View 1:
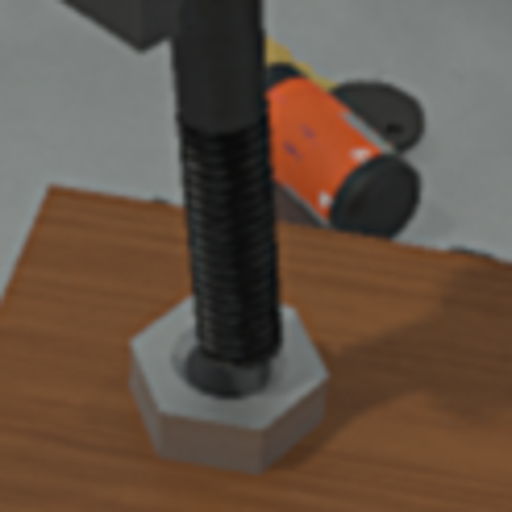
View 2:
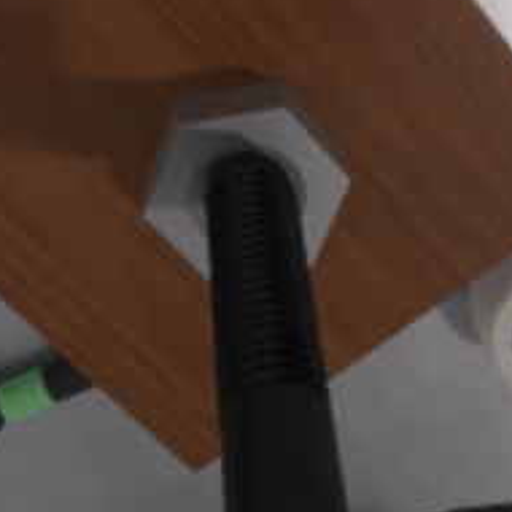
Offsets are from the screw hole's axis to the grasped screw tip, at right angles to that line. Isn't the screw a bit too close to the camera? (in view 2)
Yes
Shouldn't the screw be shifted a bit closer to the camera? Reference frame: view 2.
No
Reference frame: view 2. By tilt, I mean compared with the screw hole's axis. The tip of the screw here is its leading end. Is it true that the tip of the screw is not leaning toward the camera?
No
